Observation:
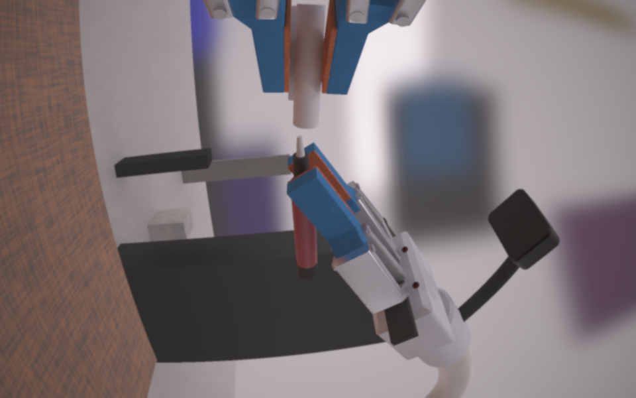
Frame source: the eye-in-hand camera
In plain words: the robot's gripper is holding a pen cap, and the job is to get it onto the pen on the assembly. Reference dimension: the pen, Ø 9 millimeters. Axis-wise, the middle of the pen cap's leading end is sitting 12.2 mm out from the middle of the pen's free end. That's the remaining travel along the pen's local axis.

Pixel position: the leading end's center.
(305, 124)
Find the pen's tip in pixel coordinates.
(299, 136)
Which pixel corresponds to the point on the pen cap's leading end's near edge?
(306, 129)
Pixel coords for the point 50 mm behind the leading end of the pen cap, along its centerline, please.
(310, 14)
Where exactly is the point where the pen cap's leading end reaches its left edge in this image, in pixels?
(292, 124)
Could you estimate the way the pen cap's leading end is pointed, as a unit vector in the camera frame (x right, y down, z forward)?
[-0.05, 0.83, 0.55]
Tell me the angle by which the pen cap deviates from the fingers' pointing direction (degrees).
38°
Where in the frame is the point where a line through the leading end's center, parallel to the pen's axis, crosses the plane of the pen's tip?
(306, 147)
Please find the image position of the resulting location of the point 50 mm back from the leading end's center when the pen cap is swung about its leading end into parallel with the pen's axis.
(301, 15)
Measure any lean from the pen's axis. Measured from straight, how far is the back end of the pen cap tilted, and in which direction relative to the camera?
4°, away from the camera
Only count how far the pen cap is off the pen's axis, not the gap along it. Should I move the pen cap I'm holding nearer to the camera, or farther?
I should move it farther.
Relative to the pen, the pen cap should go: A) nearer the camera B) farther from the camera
B
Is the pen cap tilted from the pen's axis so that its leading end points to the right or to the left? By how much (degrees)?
Left, 5°
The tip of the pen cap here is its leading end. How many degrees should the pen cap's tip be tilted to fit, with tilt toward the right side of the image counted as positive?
5°
